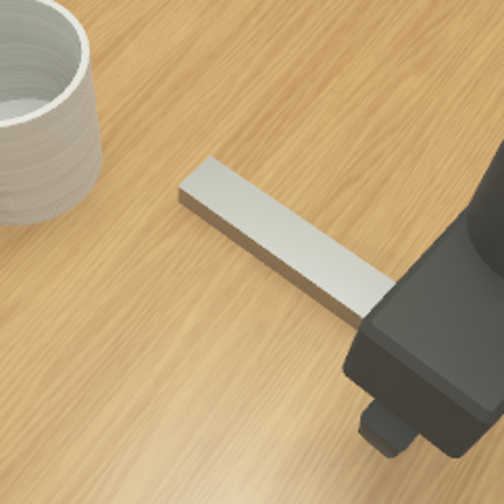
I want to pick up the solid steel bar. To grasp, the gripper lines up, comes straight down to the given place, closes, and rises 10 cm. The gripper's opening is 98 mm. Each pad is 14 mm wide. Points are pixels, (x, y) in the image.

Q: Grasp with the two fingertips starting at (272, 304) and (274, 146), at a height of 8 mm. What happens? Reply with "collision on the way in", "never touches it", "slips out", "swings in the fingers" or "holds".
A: swings in the fingers
